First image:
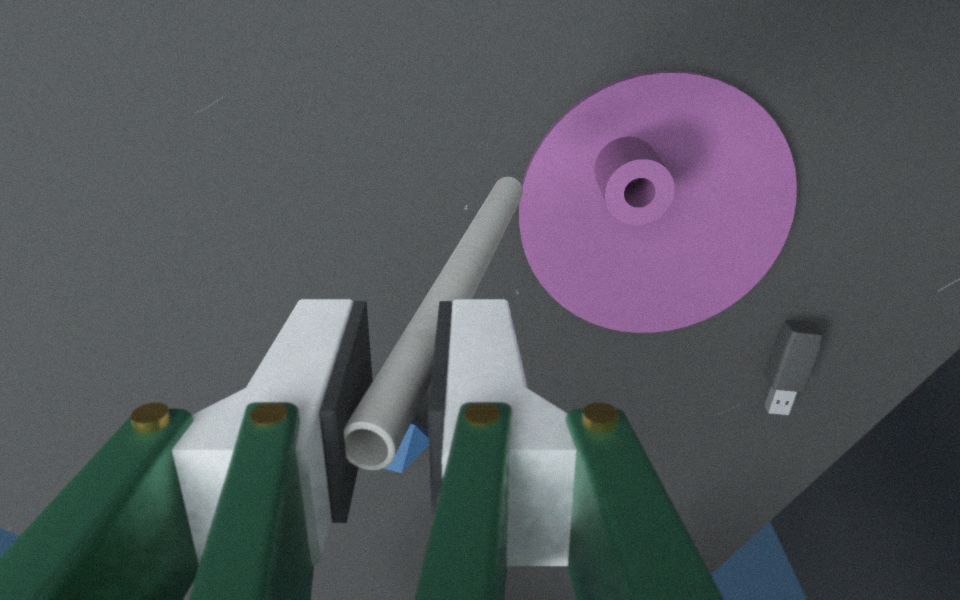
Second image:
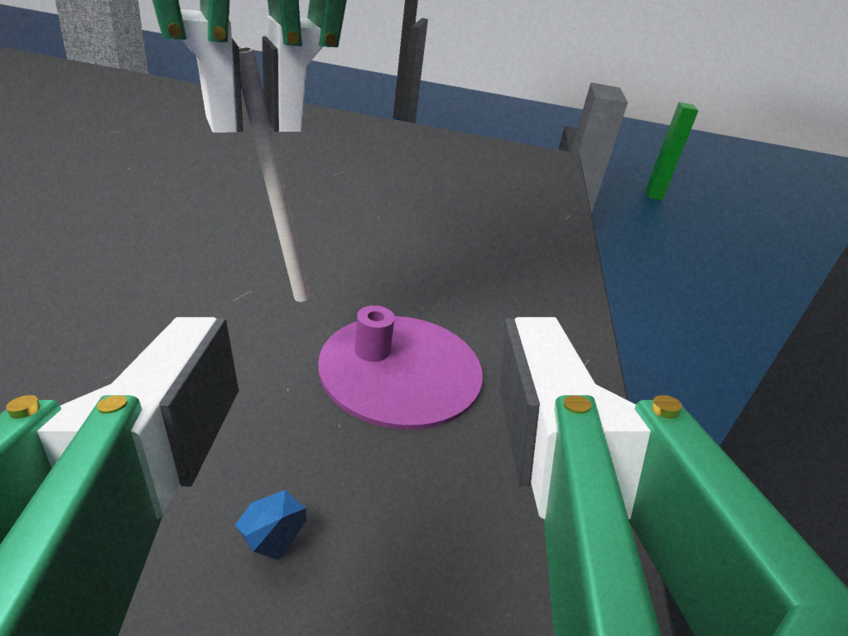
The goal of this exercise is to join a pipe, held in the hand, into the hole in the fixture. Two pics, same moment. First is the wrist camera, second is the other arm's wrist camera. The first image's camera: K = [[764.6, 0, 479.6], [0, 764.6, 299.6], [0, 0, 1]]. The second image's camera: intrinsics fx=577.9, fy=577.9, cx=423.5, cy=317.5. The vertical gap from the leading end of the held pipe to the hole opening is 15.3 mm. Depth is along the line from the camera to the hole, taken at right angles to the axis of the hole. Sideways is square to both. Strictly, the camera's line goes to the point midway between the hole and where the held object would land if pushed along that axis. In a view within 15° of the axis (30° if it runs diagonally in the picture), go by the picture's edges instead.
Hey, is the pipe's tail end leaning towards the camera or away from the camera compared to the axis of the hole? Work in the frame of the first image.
towards

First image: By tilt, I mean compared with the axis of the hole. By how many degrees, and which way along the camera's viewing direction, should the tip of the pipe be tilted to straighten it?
6° toward the camera

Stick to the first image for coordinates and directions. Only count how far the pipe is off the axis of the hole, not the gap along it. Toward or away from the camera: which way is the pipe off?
Toward the camera

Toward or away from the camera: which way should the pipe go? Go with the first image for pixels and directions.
Away from the camera
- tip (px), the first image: [508, 191]
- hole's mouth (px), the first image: [639, 192]
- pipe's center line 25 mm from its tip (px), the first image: [492, 220]
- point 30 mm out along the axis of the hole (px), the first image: [660, 230]
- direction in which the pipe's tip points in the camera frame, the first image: [0.20, -0.43, 0.88]
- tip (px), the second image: [302, 296]
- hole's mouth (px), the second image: [376, 316]
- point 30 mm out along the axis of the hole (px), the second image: [380, 271]
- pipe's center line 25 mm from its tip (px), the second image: [292, 257]
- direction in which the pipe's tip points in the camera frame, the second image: [0.06, 0.78, 0.62]
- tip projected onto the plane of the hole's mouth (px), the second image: [302, 320]
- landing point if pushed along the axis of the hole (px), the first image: [506, 174]
